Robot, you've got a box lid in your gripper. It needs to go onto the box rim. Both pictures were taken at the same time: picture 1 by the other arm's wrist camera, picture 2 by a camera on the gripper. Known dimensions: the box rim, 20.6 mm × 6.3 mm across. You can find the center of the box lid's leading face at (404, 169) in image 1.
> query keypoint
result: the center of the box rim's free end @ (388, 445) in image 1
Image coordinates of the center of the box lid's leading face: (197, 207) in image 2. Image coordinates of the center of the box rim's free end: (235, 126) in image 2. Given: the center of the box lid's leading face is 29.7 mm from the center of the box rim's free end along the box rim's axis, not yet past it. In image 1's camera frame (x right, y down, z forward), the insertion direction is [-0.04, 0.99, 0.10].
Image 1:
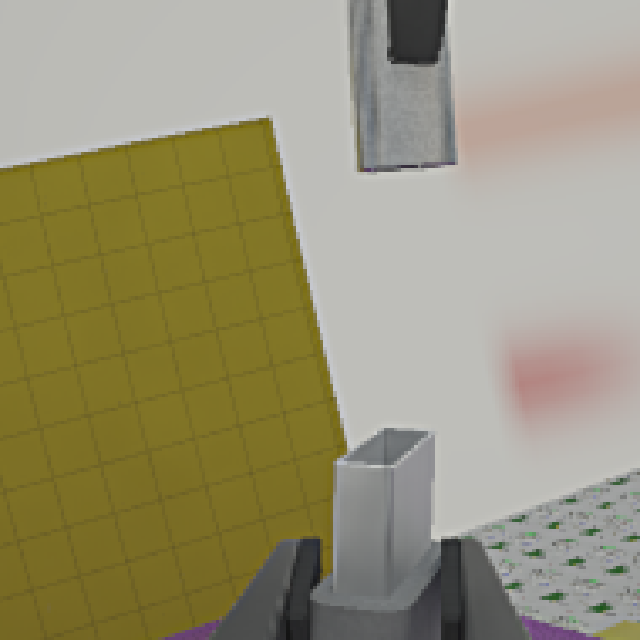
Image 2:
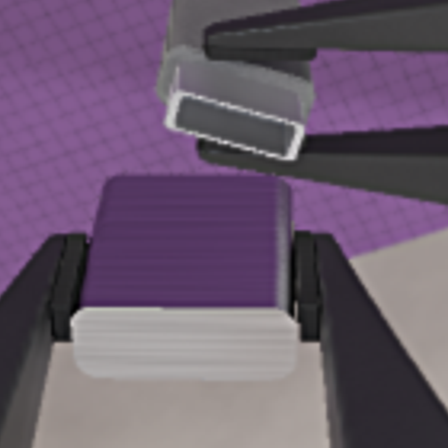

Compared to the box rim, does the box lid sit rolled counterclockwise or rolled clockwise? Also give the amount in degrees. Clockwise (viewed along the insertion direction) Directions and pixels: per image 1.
counterclockwise, 17 deg
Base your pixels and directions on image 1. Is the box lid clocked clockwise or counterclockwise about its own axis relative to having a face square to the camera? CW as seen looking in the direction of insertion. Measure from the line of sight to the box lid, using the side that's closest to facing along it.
counterclockwise
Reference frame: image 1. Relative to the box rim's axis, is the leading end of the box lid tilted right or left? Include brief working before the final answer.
Leading end at (404, 169)
10 mm back along its center line: (397, 78)
If it were straight, that would be at (407, 78)
The difference has a component of 9.7 px left
At about 9.15 px/mm, that's 9.7 / 9.15 = 1.1 mm
Its back end leans asin(1.1 / 10) = 6° that way, so its leading end points right
Answer: right
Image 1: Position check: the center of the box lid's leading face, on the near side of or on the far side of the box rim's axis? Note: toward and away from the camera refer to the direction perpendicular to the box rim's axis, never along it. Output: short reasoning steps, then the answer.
Image 1: leading end at (404, 169), box rim at (388, 445)
Image 2: leading end at (197, 207), box rim at (235, 126)
Let g be the gap along the axis, d the offset away from image 1's camera, and s the offset to the right in image 1
s ≈ 0.7 mm
In image 1 it looks 30.0 mm out along the axis: 0.98 g + 0.22 d = 30.0
In image 2 it looks -4.7 mm across the axis (right is positive): -1.0 d + 0.03 s = -4.7
Solving: g = 29.6 mm, d = 4.7 mm
Answer: far side
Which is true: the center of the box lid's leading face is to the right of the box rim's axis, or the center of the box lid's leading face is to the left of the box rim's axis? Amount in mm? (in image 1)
right, 0.7 mm
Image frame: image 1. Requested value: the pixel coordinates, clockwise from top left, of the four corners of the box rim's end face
(332, 463), (384, 425), (437, 429), (392, 469)
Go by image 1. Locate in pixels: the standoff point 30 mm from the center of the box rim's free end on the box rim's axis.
(397, 167)
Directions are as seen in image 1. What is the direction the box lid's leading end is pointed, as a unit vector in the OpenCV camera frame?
[0.07, 0.99, 0.09]
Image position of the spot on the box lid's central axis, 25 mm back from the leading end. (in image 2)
(185, 326)
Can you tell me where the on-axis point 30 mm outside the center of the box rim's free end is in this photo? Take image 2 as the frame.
(234, 214)
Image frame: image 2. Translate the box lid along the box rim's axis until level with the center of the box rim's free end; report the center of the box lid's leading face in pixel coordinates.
(203, 120)
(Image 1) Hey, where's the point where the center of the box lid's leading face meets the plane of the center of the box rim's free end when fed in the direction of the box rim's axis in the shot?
(394, 436)
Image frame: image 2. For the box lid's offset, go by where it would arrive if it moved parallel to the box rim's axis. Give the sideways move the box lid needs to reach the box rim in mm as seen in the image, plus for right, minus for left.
+4.8 mm
